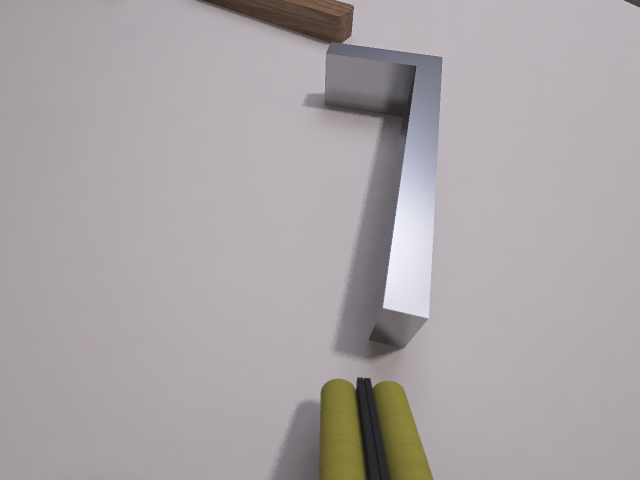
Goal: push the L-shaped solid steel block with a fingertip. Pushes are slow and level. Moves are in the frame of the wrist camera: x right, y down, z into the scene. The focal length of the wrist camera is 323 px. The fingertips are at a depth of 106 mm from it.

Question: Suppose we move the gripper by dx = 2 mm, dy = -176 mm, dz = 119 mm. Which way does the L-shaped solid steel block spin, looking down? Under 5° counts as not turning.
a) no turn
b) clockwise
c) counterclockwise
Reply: b

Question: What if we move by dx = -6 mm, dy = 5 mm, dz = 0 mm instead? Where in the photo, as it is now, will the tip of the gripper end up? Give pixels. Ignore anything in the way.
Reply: [343, 407]
